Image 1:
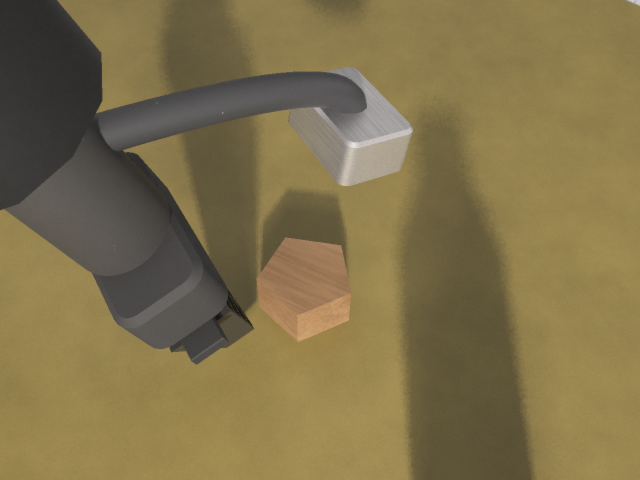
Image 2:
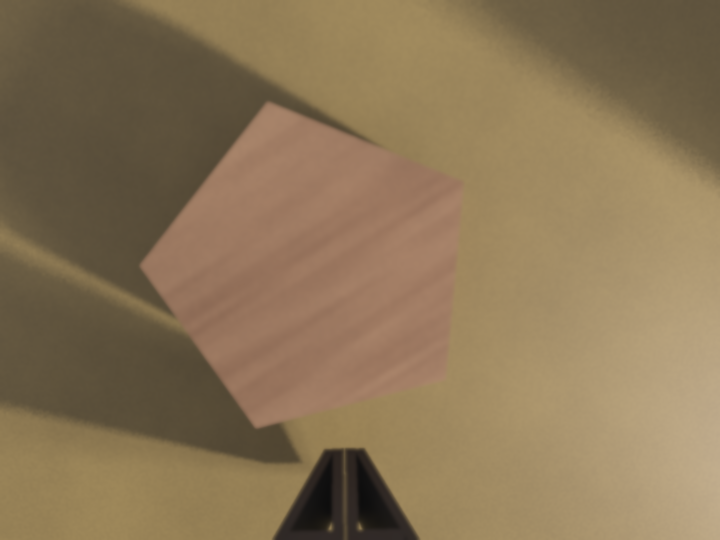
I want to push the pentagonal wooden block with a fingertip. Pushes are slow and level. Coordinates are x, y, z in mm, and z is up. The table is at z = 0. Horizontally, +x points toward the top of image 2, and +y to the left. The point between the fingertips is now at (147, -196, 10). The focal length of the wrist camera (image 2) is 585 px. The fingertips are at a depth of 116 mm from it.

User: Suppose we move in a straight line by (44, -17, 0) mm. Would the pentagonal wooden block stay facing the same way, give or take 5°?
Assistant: No
